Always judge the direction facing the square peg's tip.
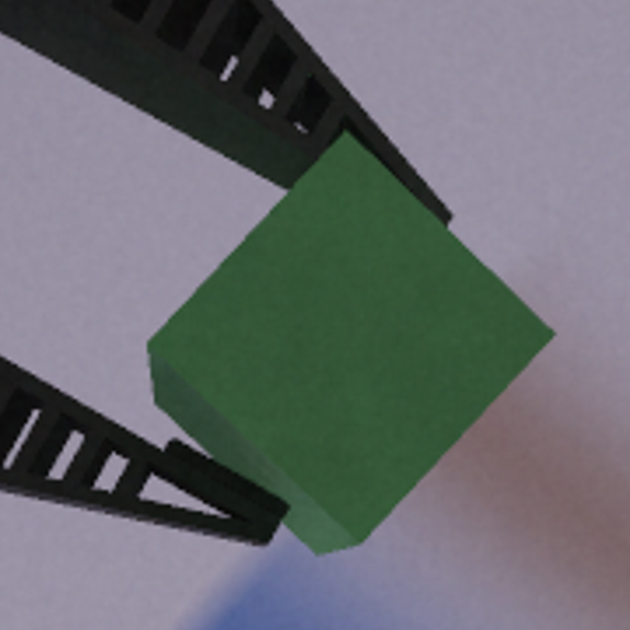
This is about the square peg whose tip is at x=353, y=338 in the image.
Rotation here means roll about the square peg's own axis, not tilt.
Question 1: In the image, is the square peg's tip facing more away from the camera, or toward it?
Toward
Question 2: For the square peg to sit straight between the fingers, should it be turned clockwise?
No
